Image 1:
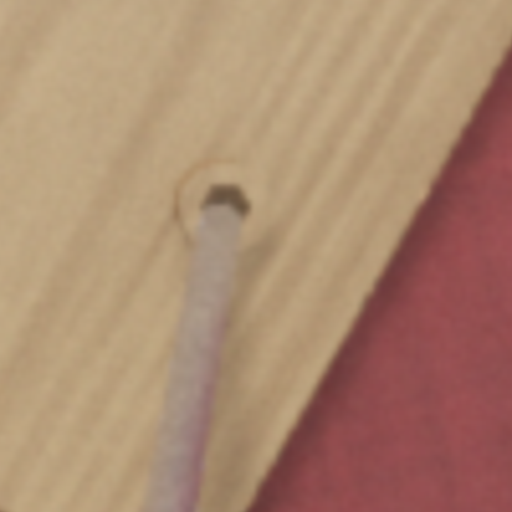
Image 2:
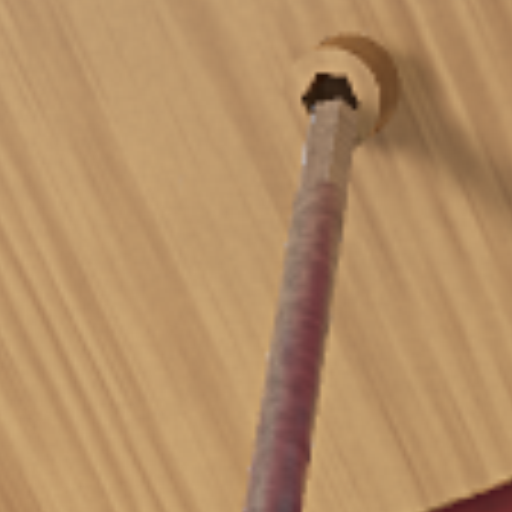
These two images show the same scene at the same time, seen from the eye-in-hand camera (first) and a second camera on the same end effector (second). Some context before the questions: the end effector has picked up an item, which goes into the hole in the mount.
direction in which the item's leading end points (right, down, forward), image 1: [0.19, -0.64, 0.74]
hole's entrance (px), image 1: (225, 207)
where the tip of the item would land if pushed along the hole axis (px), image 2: (337, 115)
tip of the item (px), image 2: (333, 117)
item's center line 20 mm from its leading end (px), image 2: (306, 290)
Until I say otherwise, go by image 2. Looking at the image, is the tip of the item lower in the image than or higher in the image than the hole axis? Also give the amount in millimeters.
lower, 1 mm
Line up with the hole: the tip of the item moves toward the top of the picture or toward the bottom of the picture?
up
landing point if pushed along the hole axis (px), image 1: (219, 219)
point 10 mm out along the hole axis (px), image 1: (241, 219)
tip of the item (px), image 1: (220, 220)
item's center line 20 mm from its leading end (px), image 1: (199, 342)
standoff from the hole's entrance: 1 mm
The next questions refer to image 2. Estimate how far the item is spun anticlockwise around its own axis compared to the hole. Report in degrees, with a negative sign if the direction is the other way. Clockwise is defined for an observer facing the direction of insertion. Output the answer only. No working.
13
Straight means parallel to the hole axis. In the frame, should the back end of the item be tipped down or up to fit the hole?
up
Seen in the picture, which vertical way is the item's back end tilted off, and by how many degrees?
Down, 22°
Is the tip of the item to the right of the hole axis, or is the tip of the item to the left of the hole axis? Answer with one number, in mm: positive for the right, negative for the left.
1
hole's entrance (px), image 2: (330, 101)
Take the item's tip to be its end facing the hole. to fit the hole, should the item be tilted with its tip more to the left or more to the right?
right
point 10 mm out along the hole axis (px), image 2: (284, 132)
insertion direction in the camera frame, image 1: [-0.01, -0.30, 0.95]
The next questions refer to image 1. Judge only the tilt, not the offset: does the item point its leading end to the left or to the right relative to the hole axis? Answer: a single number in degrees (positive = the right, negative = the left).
11
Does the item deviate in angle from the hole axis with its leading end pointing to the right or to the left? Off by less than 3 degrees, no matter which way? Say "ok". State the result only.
right
